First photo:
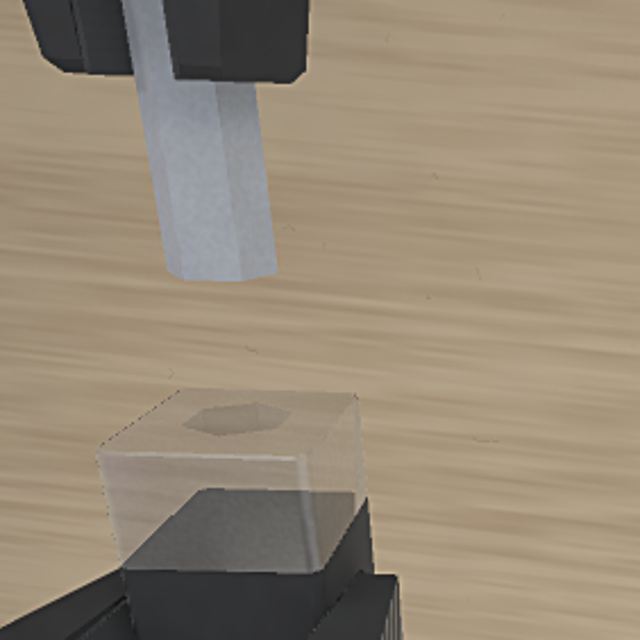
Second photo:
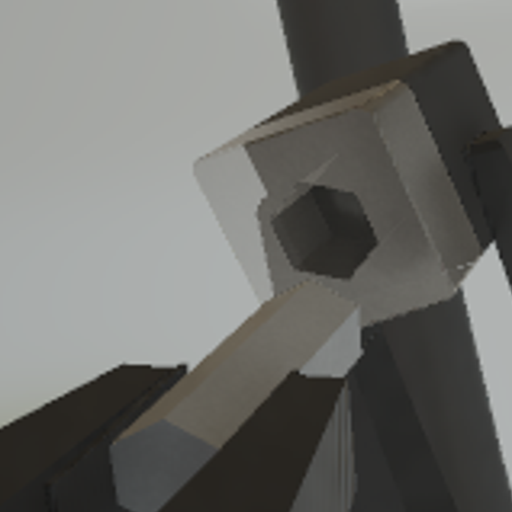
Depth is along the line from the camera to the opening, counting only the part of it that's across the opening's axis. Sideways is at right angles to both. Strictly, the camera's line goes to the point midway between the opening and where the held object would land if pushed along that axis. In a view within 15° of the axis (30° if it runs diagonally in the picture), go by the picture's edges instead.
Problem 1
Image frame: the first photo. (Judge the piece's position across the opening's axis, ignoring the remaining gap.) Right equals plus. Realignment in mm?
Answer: -0.7 mm
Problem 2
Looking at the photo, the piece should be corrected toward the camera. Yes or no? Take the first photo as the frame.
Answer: No
